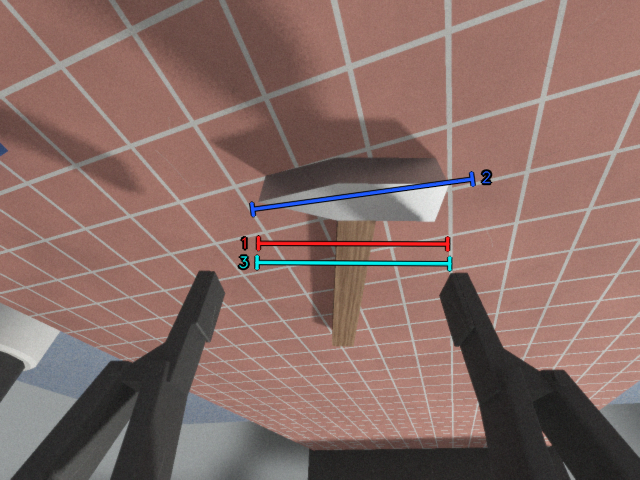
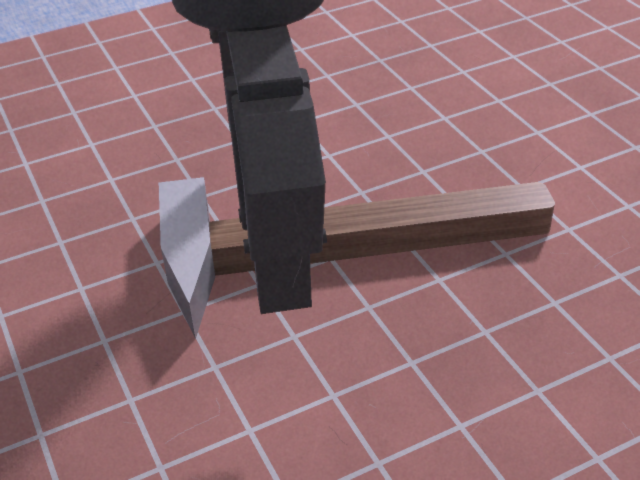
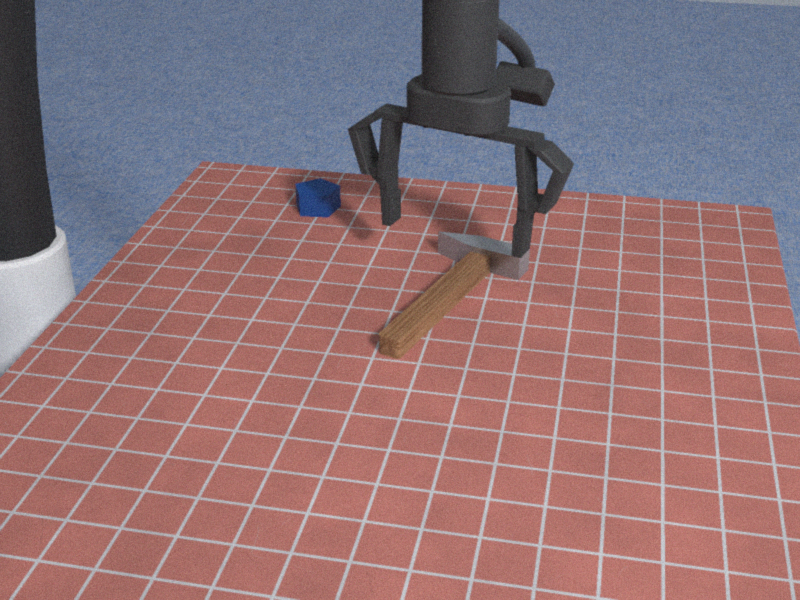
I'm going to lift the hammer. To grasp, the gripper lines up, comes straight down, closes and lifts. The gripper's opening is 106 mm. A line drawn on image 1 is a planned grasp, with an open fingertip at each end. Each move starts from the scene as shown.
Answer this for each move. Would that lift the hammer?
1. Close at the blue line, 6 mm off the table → Yes
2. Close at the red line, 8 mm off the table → Yes
